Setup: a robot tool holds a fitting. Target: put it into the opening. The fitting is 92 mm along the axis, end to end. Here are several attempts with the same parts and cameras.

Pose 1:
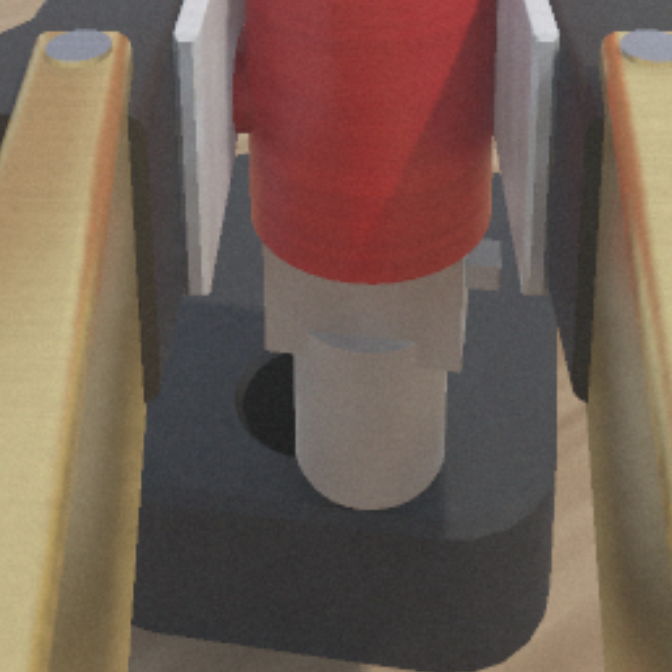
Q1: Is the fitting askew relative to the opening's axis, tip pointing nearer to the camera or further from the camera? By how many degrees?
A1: 0.0 deg
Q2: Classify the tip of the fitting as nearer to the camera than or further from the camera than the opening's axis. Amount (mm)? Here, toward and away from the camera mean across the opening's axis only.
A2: Nearer, 8.8 mm

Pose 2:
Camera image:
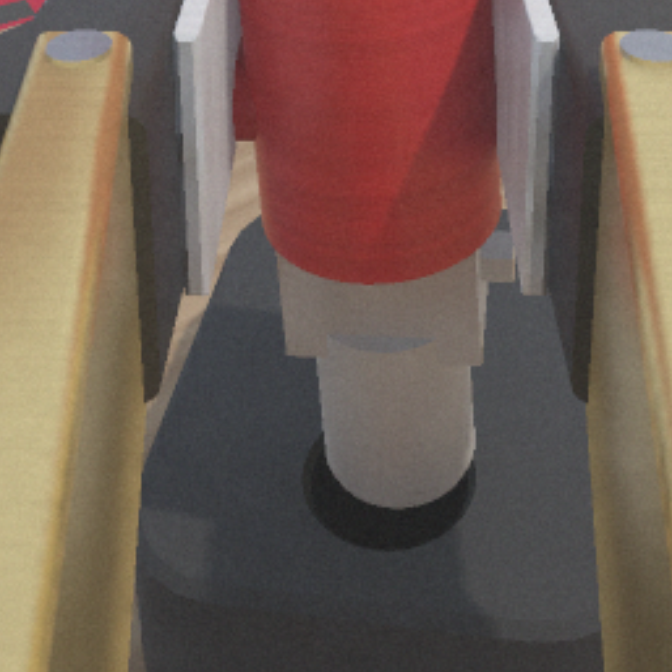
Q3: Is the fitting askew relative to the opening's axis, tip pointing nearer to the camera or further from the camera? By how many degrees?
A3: Further, 0.1 deg
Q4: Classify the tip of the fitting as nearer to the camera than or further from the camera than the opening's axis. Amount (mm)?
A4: Further, 2.1 mm

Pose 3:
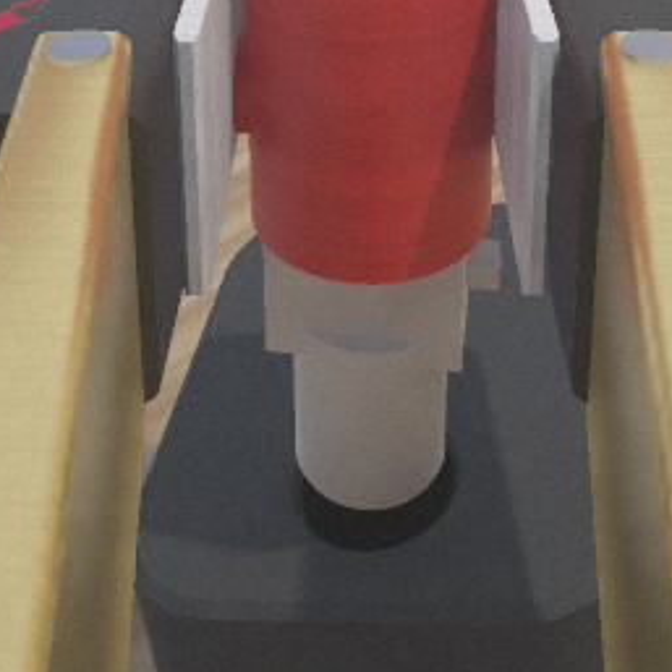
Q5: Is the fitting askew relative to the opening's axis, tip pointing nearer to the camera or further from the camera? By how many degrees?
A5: Further, 1.8 deg
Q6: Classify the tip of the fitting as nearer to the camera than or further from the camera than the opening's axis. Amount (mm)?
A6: 0.0 mm

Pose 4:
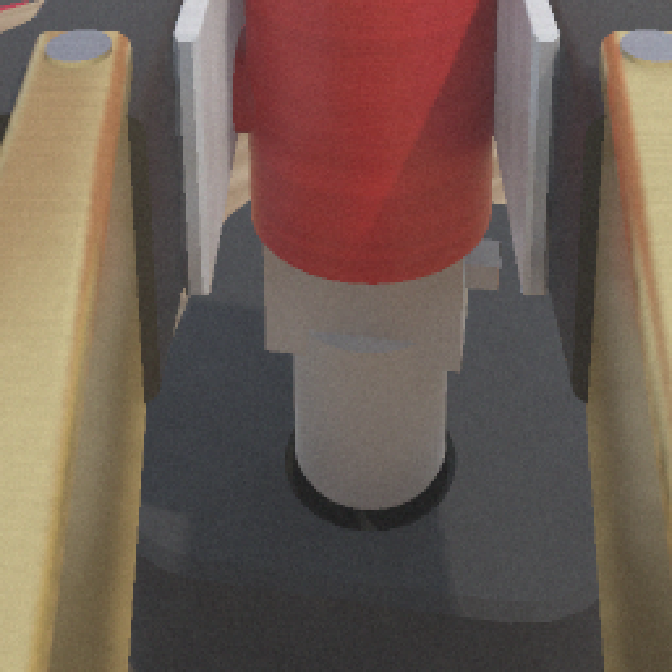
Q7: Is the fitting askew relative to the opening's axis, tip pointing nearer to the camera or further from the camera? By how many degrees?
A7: 0.0 deg
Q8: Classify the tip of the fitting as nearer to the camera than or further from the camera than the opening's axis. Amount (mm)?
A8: 0.0 mm
